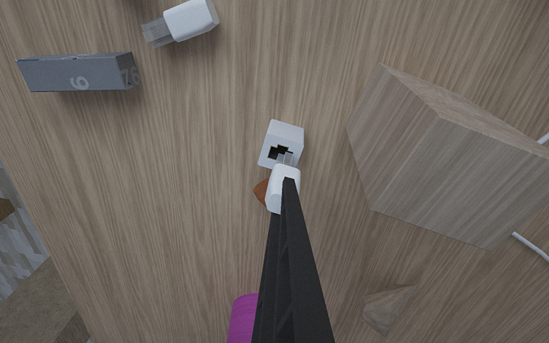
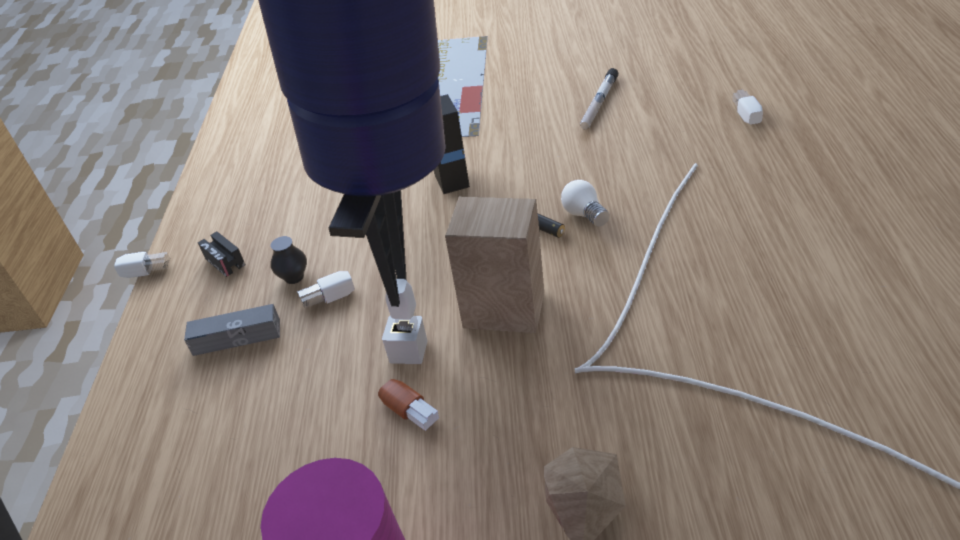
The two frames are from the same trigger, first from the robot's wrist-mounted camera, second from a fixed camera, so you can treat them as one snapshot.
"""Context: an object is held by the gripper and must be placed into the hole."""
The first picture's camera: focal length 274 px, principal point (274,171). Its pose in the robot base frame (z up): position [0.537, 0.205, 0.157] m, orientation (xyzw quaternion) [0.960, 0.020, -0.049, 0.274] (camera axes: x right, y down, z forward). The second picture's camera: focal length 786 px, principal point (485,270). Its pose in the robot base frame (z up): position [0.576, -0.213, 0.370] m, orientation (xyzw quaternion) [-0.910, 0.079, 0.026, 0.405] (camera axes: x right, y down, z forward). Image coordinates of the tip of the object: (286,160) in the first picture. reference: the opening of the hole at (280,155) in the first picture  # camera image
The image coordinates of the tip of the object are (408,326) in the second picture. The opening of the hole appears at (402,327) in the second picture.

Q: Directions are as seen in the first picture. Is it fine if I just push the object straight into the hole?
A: No. Swing the object's back end 3° to the near side, pivoting on its leading end. Shift the object 4.3 mm left and 1.6 mm to the near side. Then push it straight in.
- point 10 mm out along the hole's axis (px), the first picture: (278,163)
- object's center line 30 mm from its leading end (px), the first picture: (282,195)
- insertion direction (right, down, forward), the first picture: [0.11, -0.52, 0.85]
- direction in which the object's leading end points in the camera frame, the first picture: [0.11, -0.57, 0.81]
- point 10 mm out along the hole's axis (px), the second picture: (399,316)
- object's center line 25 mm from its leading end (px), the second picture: (400,299)
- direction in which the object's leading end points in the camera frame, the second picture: [0.11, 0.69, 0.71]
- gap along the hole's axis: 2.4 mm
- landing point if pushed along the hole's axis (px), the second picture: (408,329)
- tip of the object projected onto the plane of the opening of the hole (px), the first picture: (287,158)
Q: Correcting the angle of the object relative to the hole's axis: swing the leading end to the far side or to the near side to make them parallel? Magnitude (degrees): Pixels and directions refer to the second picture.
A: near side, 3°
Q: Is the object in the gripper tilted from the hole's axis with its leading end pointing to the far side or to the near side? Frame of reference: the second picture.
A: far side
